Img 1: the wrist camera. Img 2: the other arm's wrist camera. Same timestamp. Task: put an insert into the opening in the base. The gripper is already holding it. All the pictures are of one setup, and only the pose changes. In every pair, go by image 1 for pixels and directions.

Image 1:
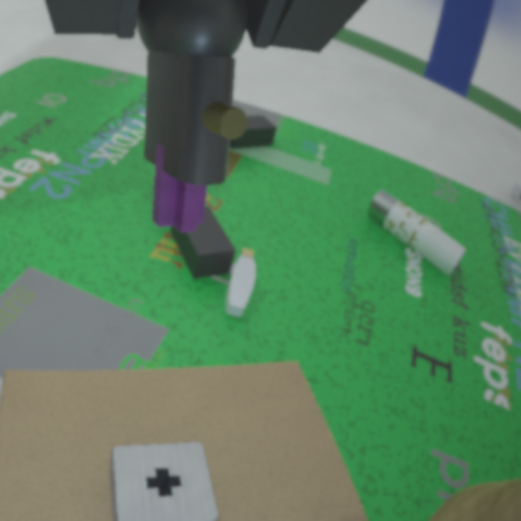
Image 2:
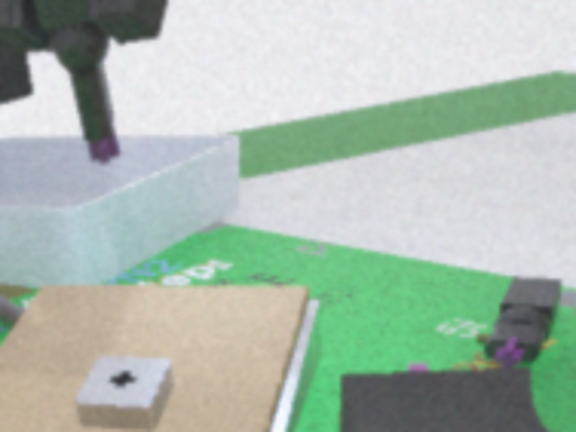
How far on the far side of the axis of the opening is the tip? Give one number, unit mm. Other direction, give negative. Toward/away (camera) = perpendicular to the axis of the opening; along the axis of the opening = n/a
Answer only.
-1.9
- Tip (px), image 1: [177, 222]
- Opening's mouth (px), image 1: [163, 481]
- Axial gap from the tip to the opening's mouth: 60.5 mm

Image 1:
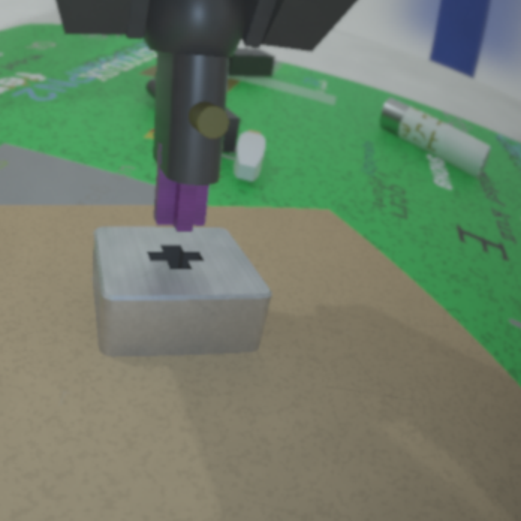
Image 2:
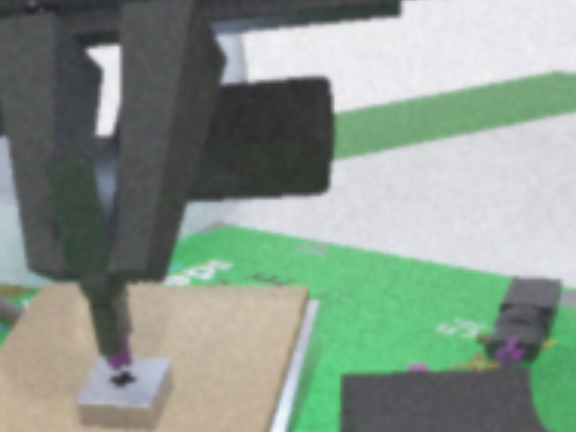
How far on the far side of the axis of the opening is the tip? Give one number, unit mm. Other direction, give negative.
0.0
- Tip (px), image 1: [179, 222]
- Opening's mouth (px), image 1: [175, 256]
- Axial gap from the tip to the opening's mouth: 4.8 mm

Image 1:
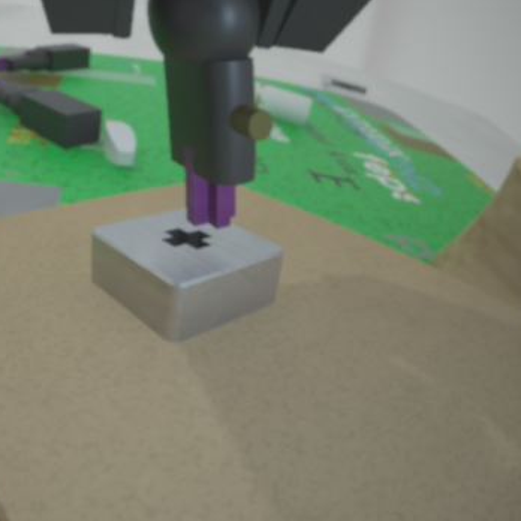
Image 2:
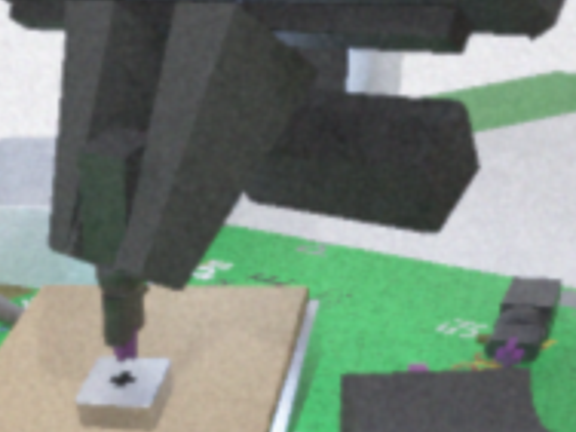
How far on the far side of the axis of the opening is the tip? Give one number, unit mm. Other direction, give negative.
-3.2
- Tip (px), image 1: [211, 218]
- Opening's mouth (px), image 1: [187, 238]
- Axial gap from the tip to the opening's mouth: 4.4 mm
